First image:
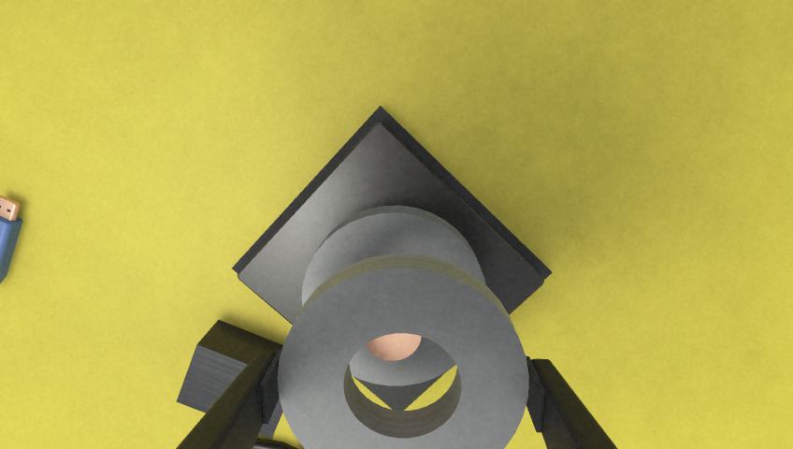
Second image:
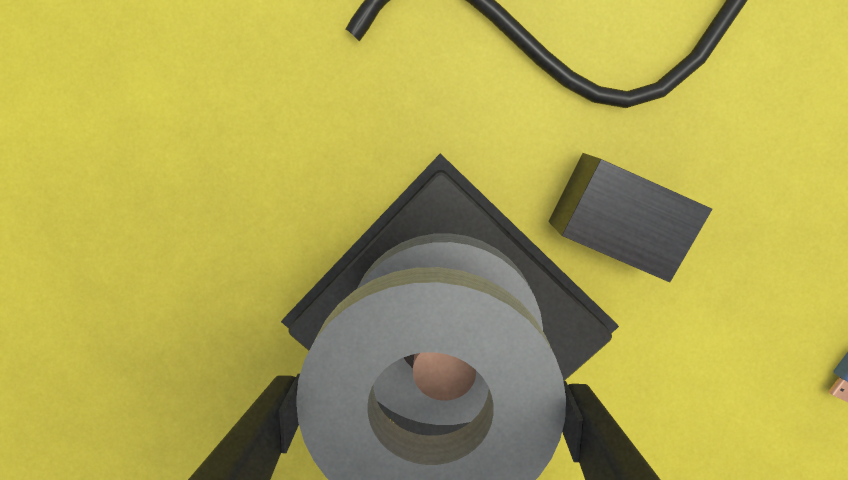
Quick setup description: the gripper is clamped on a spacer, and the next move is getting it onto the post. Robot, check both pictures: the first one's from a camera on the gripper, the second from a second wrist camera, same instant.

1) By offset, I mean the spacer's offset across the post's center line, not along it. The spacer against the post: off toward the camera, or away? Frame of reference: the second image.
toward the camera

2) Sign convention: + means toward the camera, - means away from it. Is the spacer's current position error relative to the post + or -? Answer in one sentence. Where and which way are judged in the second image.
The error is +.

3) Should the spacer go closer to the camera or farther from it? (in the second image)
Farther

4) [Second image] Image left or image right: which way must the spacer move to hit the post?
Image right

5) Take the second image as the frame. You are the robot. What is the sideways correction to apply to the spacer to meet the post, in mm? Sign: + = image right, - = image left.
+3.6 mm
